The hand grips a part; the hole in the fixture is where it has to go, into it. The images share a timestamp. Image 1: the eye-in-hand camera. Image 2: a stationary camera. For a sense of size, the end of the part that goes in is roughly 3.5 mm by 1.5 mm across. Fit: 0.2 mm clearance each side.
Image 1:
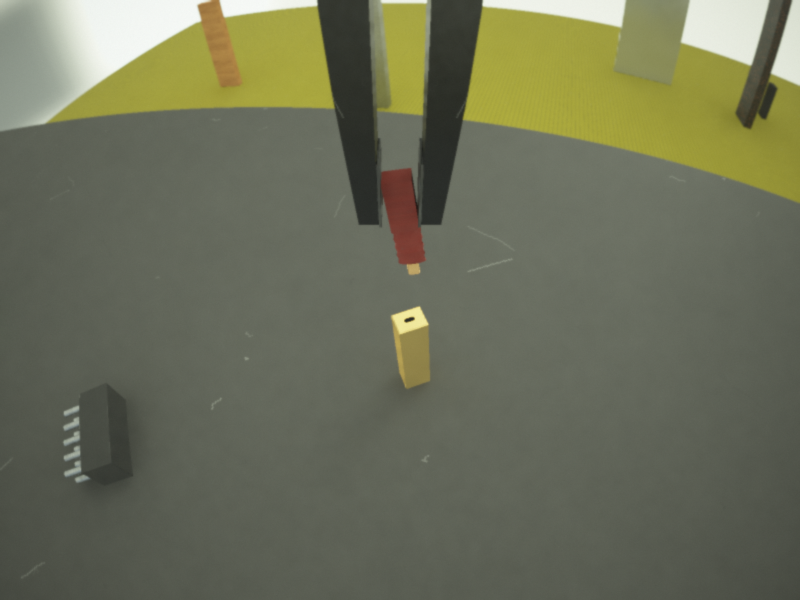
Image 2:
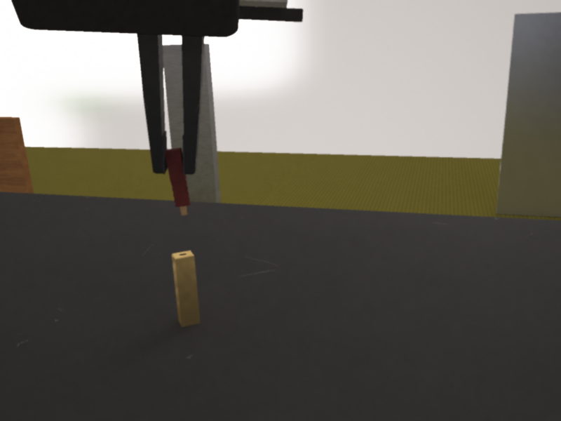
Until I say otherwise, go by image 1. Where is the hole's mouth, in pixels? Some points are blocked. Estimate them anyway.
(409, 319)
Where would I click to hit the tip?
(414, 272)
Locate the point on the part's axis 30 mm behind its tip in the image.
(399, 192)
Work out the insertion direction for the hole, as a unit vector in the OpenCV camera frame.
[0.07, 0.62, 0.78]
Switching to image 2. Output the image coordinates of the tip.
(184, 214)
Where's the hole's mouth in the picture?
(182, 254)
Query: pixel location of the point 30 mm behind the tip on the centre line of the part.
(174, 159)
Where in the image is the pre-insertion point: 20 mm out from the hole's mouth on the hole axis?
(179, 219)
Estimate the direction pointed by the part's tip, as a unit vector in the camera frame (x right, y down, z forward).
[0.11, 0.95, 0.29]
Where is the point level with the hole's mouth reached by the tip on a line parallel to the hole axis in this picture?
(188, 253)
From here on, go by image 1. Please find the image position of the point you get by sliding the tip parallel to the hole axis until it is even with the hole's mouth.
(417, 315)
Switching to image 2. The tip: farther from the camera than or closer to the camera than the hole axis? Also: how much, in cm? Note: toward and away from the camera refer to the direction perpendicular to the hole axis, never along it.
farther, 0.12 cm
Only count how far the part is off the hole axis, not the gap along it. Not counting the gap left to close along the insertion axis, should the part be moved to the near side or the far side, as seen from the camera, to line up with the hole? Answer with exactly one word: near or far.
near
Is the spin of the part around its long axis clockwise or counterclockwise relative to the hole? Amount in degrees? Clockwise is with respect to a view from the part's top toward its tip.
Hard to tell from this view: somewhere between 42.0 degrees clockwise and 14.0 degrees clockwise. A closer look or another angle would help.
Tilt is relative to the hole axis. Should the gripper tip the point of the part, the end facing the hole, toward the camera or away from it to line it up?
Away from it
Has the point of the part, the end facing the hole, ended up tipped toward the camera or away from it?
Toward the camera
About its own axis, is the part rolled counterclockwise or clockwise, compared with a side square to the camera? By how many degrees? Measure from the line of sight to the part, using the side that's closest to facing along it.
Unclear from this view: probably between 61.0 degrees clockwise and 8.0 degrees counterclockwise. A closer look or another angle would help.
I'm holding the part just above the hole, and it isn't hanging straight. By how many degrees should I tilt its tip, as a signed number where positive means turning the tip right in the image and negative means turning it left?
-4.3°
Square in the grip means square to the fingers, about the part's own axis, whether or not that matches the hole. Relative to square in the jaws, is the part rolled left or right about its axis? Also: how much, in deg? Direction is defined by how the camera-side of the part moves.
Hard to tell from this view: somewhere between 13.0 degrees left and 15.0 degrees right. A closer look or another angle would help.
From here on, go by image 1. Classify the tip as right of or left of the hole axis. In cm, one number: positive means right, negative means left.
0.27
